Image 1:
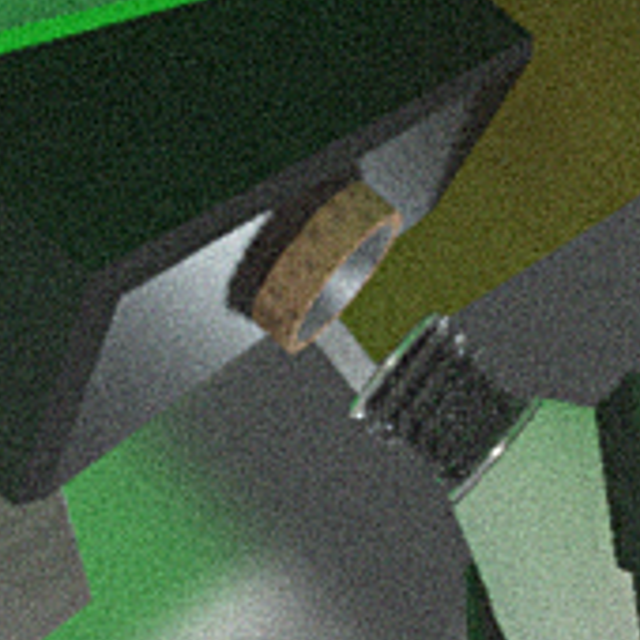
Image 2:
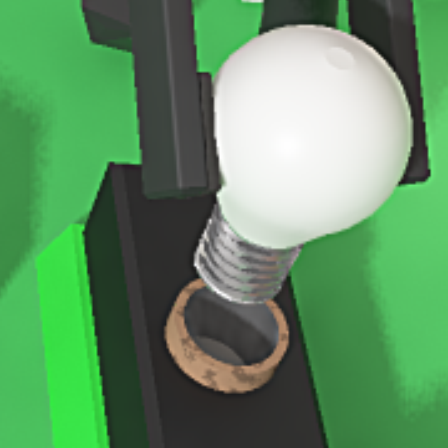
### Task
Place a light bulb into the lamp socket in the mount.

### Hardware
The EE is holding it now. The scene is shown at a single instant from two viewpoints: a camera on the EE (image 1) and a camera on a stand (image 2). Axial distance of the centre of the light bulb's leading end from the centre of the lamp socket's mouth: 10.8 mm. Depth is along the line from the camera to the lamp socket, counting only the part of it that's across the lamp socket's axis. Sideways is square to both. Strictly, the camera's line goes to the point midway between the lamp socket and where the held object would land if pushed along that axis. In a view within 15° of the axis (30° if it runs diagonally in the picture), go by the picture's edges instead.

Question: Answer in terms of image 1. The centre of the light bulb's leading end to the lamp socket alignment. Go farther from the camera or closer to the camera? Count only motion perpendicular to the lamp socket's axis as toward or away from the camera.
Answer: Farther
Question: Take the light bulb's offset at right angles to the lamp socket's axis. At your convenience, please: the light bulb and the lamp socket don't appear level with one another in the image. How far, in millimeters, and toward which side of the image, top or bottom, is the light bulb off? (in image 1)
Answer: Toward the bottom, 3.6 mm
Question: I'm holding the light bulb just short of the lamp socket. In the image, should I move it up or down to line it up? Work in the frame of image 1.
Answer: up
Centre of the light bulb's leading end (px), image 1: (391, 362)
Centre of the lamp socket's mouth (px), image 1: (345, 284)
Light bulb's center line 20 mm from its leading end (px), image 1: (518, 469)
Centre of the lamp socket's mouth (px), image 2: (231, 323)
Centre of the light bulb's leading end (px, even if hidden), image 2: (238, 269)
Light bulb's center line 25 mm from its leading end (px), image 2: (281, 180)
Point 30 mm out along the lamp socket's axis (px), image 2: (282, 221)
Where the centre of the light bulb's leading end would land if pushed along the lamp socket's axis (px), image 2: (220, 304)
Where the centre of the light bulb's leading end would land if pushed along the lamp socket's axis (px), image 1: (323, 305)
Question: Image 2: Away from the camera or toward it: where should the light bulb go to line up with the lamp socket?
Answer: Toward it
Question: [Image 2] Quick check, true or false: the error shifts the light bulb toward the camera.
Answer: False
